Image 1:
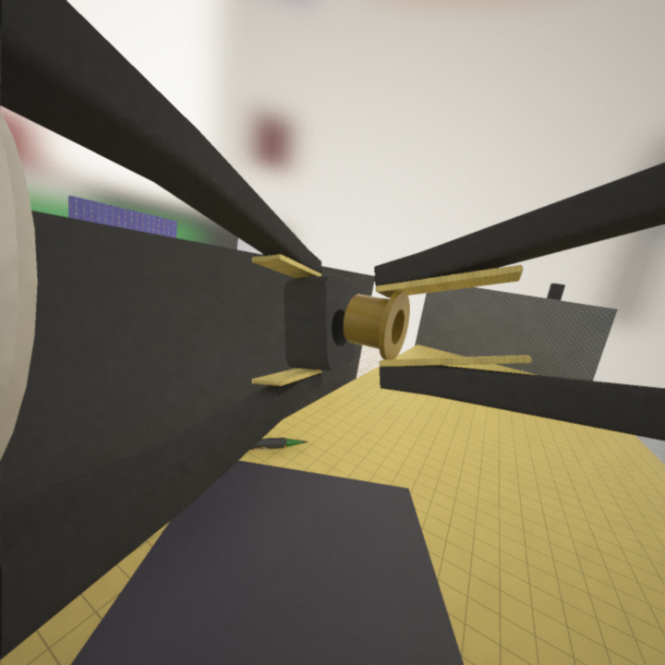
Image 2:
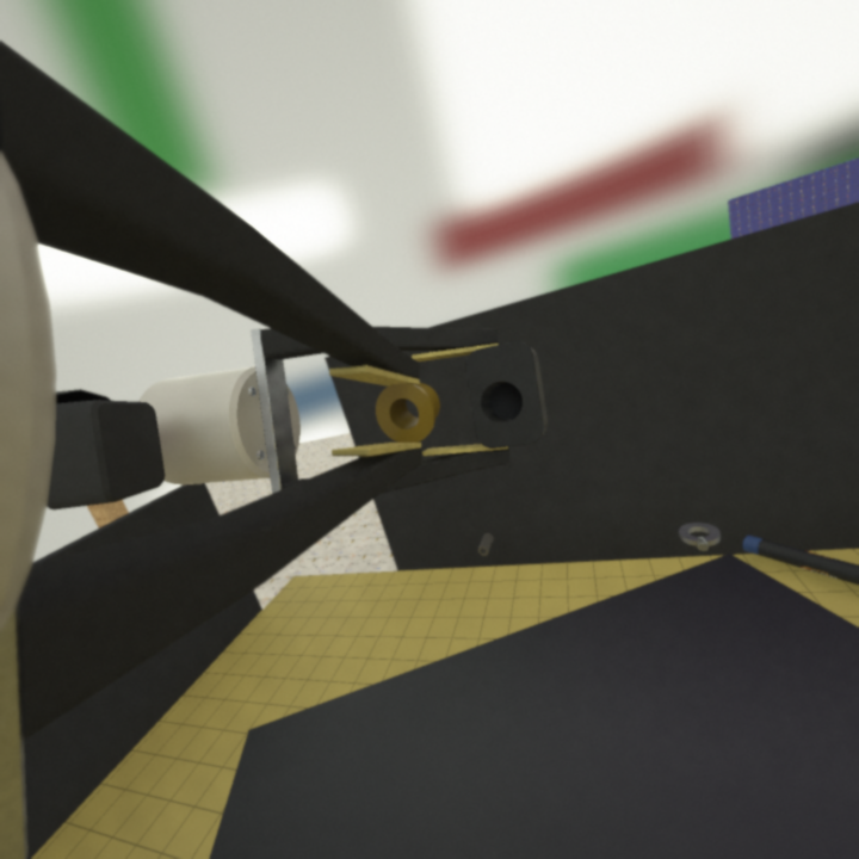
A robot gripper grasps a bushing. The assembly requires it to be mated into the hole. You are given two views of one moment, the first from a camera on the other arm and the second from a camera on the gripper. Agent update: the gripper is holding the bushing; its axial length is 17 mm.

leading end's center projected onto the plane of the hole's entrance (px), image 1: (306, 319)
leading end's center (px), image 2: (419, 404)
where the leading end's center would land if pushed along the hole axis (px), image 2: (436, 402)
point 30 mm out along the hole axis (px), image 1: (398, 328)
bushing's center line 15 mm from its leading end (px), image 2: (406, 412)
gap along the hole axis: 22.1 mm
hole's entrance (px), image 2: (501, 402)

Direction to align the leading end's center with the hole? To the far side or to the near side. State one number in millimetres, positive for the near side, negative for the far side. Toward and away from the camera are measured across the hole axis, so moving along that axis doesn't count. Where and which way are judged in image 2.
31.1

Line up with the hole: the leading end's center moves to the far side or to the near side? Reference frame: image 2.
near side
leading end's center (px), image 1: (355, 318)
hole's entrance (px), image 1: (340, 328)

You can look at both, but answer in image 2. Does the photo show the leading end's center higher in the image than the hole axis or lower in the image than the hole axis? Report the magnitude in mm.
higher, 4.3 mm

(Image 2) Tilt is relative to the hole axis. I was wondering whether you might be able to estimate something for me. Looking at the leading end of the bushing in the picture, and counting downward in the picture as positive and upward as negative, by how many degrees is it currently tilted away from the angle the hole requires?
-11.0°

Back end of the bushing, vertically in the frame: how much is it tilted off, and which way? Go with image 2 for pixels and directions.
11.0°, down
